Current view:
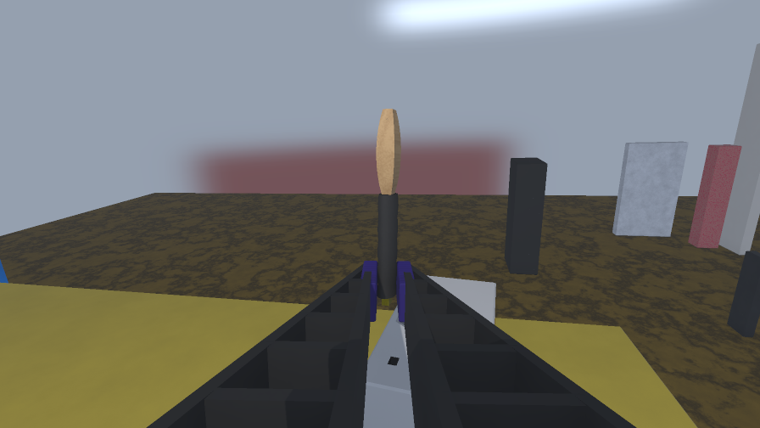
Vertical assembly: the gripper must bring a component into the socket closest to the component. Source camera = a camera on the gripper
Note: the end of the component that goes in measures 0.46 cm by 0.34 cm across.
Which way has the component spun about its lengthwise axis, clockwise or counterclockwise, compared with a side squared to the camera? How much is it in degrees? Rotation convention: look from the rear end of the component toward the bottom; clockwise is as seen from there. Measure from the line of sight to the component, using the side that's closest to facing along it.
Unclear from this view: somewhere between 41 degrees clockwise and 7 degrees clockwise. A closer look or another angle would help.
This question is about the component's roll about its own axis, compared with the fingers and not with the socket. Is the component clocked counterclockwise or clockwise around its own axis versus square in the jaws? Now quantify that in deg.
Hard to tell from this view: somewhere between 21 degrees clockwise and 14 degrees counterclockwise. A closer look or another angle would help.
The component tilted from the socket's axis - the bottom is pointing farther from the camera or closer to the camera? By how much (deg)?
7 degrees closer
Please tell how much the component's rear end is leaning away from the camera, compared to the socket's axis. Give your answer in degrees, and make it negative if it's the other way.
7
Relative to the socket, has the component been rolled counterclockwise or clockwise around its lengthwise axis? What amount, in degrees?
Hard to tell from this view: probably between 25 degrees clockwise and 9 degrees counterclockwise. I'd look again from closer, or from another side.
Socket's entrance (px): (393, 361)
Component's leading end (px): (386, 303)
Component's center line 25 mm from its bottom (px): (387, 248)
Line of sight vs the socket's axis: 52 degrees
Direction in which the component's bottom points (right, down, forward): [-0.01, 0.99, 0.16]
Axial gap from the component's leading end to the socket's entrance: 29 mm
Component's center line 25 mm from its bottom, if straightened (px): (384, 250)
